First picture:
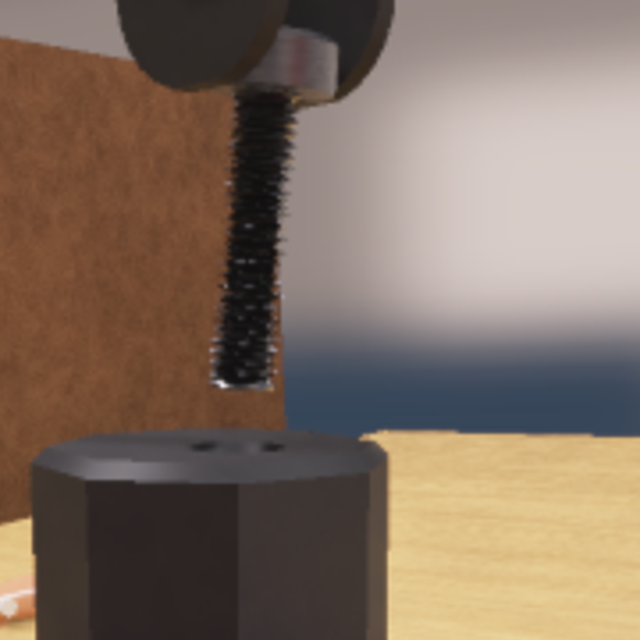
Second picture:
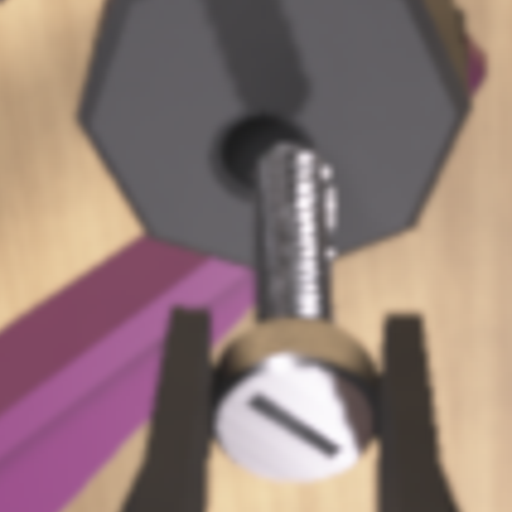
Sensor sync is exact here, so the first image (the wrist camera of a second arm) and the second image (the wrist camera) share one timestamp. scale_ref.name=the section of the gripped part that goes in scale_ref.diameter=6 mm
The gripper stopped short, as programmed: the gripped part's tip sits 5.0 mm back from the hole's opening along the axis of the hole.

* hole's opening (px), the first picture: (235, 447)
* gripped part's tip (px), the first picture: (240, 387)
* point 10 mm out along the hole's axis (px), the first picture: (235, 330)
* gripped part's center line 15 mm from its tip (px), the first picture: (255, 212)
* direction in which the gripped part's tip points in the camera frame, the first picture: [-0.08, 0.97, 0.22]
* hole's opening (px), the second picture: (262, 158)
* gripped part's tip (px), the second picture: (291, 173)
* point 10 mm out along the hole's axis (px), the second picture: (259, 220)
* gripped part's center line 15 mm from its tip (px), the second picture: (293, 292)
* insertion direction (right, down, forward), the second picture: [-0.07, -0.54, 0.84]
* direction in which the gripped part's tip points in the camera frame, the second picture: [-0.08, -0.62, 0.78]
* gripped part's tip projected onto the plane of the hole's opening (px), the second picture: (291, 143)
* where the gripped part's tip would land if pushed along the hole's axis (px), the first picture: (241, 443)

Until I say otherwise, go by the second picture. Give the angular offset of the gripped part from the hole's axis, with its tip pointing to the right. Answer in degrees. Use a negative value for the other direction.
-1

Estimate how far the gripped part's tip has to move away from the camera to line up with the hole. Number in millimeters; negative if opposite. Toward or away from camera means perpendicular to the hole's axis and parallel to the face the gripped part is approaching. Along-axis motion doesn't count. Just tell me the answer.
1.4

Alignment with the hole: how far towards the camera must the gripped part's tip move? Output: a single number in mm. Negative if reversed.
-1.4

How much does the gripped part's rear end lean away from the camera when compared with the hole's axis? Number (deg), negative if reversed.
6

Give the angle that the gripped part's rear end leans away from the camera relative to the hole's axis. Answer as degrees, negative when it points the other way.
6

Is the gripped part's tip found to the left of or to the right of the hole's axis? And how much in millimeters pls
2.3 mm right

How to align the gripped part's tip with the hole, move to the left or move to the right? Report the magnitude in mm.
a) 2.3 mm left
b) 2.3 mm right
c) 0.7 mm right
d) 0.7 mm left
a
